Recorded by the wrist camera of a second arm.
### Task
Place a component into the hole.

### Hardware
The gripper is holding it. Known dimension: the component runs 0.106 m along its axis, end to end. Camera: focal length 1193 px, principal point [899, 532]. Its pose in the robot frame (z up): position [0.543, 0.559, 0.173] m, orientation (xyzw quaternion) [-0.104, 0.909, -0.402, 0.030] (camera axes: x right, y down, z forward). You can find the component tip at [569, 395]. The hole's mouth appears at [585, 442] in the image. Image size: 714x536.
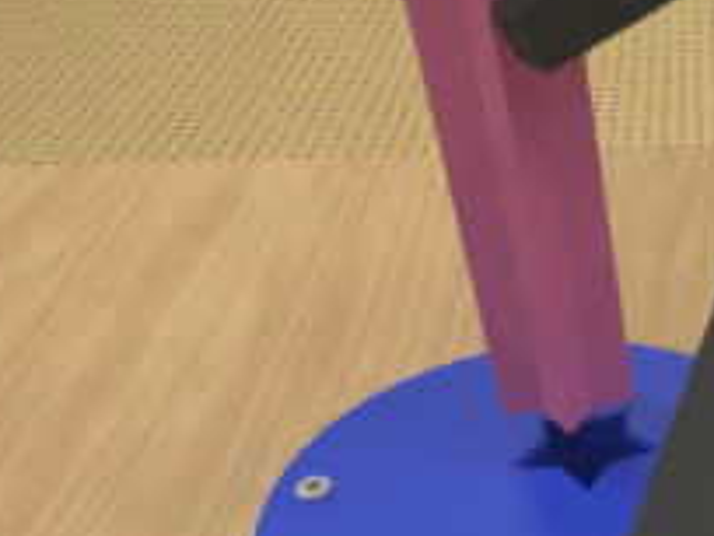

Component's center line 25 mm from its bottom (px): [545, 271]
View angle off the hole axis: 53 deg
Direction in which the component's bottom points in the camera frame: [-0.03, 0.73, 0.68]
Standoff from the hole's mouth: 6.6 mm
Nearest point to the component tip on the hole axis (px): [580, 413]
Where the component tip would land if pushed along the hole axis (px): [574, 424]
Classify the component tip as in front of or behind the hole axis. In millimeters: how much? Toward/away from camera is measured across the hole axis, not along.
Behind, 5.8 mm
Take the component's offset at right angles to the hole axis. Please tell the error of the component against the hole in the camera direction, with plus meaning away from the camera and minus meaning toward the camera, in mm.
+5.8 mm
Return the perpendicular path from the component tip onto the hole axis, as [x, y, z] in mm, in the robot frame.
[-4.0, 4.4, 0.0]
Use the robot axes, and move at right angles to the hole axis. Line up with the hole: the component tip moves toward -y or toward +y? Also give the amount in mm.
+y, 4.4 mm
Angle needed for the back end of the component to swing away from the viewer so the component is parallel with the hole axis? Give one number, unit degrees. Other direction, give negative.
0
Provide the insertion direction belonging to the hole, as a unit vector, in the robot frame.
[0.00, 0.00, -1.00]
